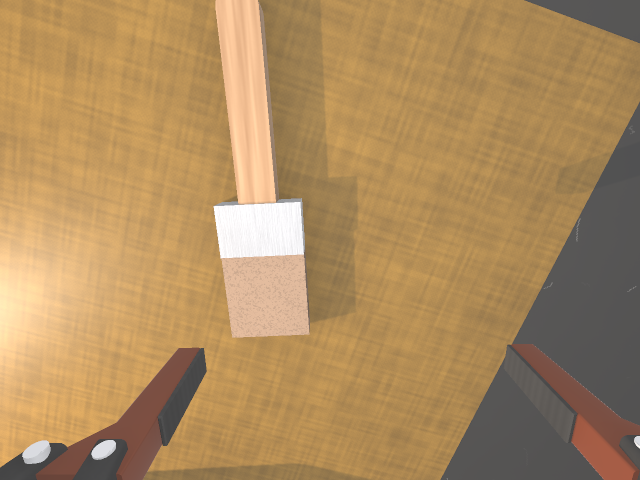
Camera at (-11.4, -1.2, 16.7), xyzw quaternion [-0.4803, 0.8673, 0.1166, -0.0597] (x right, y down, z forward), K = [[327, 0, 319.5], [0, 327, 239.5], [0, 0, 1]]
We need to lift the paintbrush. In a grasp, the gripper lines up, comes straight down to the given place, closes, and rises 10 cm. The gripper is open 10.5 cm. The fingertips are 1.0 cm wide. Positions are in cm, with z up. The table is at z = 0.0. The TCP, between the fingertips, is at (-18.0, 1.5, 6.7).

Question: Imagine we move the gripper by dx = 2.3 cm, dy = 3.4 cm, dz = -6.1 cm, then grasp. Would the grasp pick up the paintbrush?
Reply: Yes

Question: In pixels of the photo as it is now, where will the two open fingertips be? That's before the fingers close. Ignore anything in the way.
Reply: (167, 288) and (365, 285)

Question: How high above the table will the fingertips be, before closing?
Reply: 0.6 cm

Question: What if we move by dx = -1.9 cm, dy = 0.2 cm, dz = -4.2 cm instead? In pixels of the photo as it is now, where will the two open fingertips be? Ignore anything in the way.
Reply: (255, 336) and (470, 334)

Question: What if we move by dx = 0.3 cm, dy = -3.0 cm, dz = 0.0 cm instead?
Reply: (272, 312) and (585, 308)

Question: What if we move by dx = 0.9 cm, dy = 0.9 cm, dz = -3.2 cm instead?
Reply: (202, 308) and (438, 305)

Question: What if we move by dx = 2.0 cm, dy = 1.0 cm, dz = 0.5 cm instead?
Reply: (139, 338) and (459, 334)
